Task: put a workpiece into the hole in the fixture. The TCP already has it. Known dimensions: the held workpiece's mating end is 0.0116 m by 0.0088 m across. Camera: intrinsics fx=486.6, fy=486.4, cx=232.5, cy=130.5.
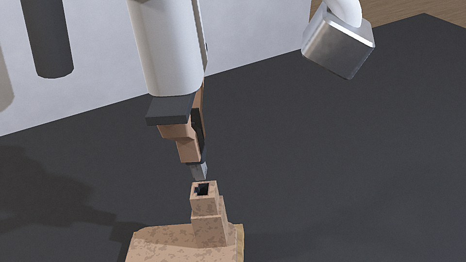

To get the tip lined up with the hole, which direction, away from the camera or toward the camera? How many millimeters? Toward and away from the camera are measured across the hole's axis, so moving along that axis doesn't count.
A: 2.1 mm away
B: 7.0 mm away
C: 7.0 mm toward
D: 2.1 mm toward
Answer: C

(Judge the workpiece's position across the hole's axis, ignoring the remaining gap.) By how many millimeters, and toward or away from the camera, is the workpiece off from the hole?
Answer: 7.0 mm away from the camera.

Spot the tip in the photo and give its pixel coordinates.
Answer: (201, 174)

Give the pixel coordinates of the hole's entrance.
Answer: (202, 189)

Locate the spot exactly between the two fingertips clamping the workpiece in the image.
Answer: (193, 148)

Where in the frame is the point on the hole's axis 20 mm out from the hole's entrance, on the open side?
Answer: (197, 165)

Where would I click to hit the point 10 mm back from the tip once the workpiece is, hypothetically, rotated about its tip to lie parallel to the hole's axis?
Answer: (199, 163)

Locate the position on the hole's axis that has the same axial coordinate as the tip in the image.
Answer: (201, 181)

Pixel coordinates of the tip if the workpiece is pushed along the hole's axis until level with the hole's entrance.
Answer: (203, 182)
